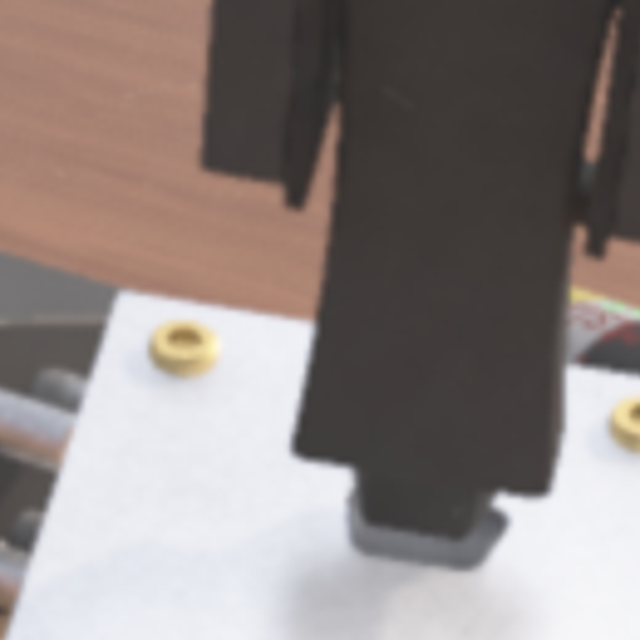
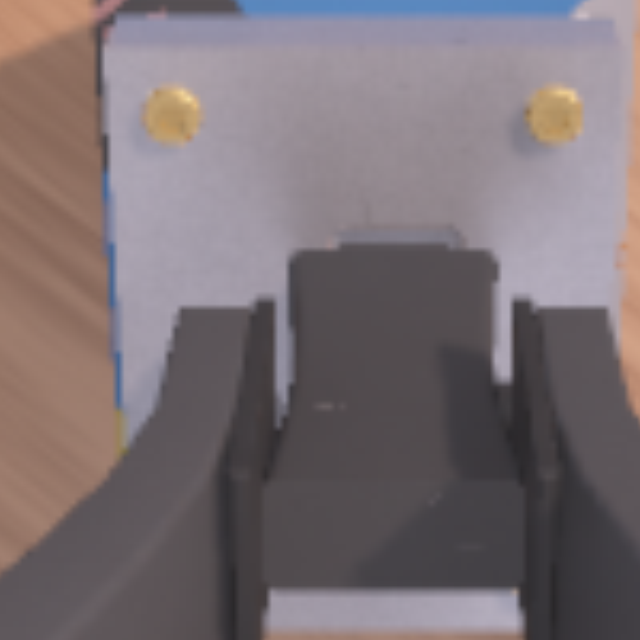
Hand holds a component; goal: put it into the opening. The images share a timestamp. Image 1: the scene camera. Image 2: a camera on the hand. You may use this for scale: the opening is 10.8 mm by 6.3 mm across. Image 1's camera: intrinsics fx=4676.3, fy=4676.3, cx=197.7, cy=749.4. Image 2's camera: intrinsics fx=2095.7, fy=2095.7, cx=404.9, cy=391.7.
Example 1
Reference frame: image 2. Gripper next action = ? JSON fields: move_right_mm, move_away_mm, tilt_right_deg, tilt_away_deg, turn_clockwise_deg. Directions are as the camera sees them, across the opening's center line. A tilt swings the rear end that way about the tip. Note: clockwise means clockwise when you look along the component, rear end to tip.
{"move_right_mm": 0.3, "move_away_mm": 0.1, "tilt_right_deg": 0, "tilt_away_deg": 0, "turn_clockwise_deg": 0}
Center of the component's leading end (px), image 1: [419, 509]
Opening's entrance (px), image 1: [421, 529]
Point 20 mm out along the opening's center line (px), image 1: [450, 290]
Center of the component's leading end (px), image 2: [393, 270]
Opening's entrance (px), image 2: [396, 265]
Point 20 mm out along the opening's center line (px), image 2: [397, 359]
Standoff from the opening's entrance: 1.5 mm
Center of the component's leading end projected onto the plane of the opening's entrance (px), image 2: [393, 263]
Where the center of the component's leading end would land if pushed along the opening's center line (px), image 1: [417, 527]
